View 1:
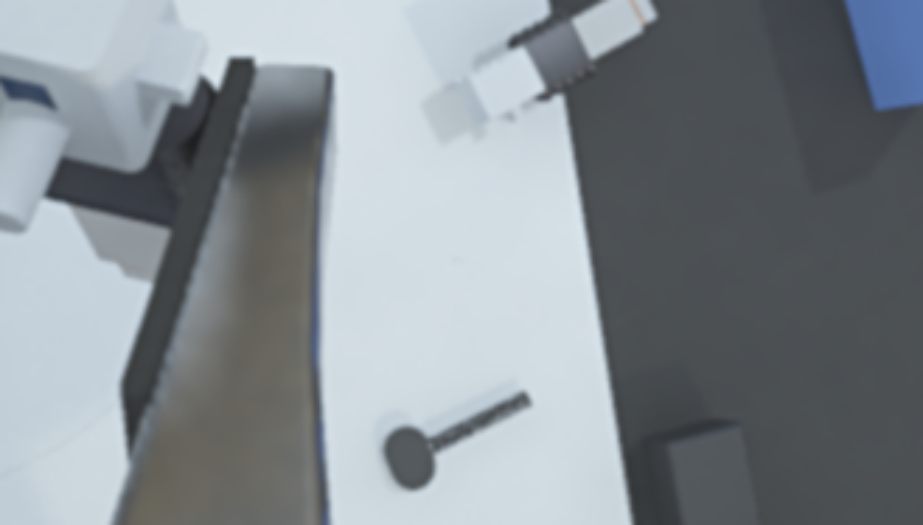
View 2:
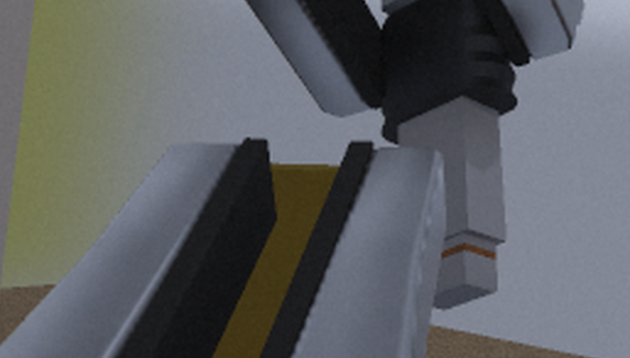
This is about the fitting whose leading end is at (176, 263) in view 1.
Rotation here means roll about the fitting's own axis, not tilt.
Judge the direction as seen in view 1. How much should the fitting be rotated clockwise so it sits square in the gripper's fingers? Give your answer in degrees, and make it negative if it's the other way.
-13.0
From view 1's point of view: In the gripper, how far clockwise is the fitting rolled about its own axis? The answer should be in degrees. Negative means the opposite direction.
13.0
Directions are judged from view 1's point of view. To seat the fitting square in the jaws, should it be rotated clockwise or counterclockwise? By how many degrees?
13.0° counterclockwise
